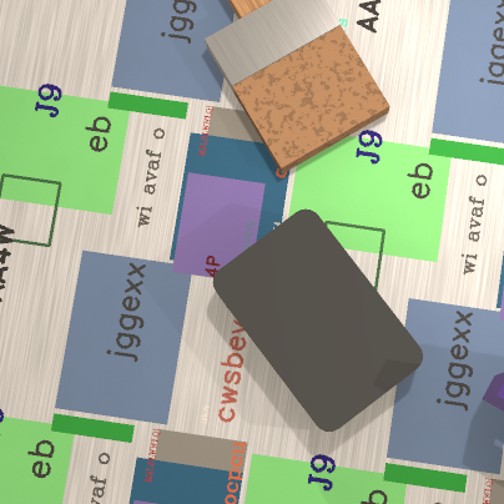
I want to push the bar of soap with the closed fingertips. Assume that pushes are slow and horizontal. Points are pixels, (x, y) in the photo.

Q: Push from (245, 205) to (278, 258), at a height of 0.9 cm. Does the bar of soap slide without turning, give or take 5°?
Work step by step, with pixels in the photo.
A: In the photo, it goes mostly down.
The center of mass is at (317, 321).
The push's line passes through the center of mass.
Pushing down, through the center of mass, slides it with almost no turn.
Answer: Yes
